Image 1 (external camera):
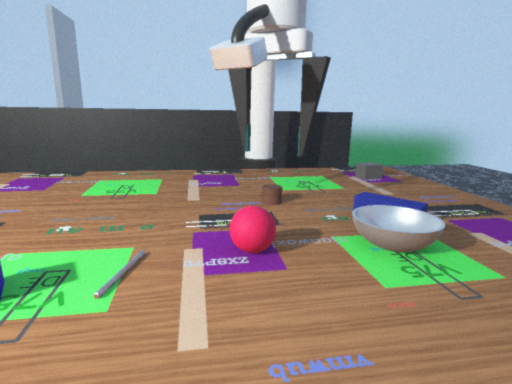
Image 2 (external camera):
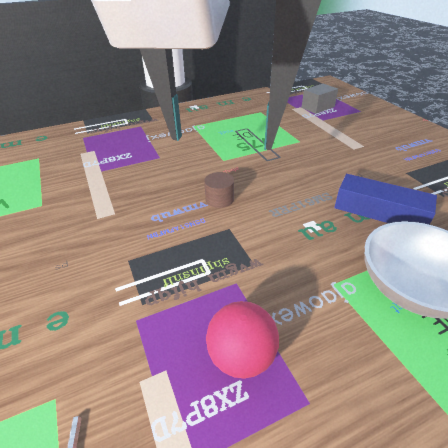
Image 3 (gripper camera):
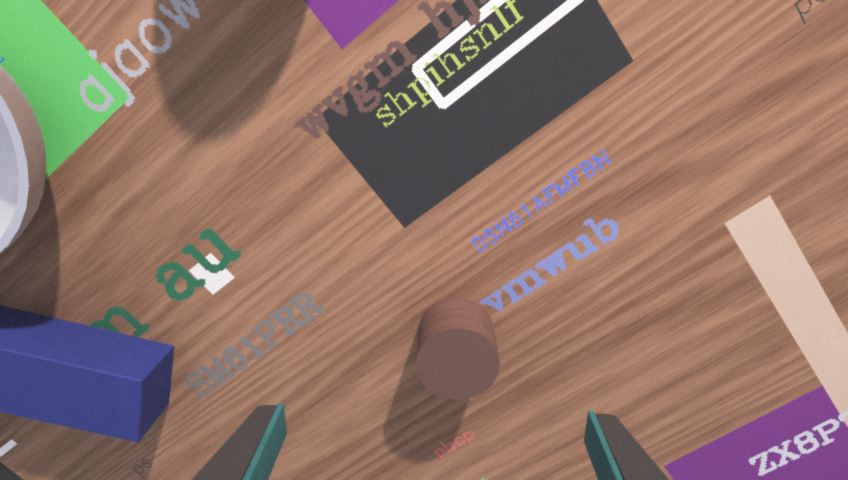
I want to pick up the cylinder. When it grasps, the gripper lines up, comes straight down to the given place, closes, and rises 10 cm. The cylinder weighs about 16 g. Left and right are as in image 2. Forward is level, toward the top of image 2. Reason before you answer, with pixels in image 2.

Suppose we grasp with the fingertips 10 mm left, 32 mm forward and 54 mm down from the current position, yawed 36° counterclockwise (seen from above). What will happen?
Open fingertips: (178, 184) and (246, 168)
Their height above the table: 21 mm
Way in: clear.
The fingers overlap it by 3 mm from their tips.
They meet a corner or a slope.
That's too steep for friction to hold.
Answer: It slips out as the fingers close.
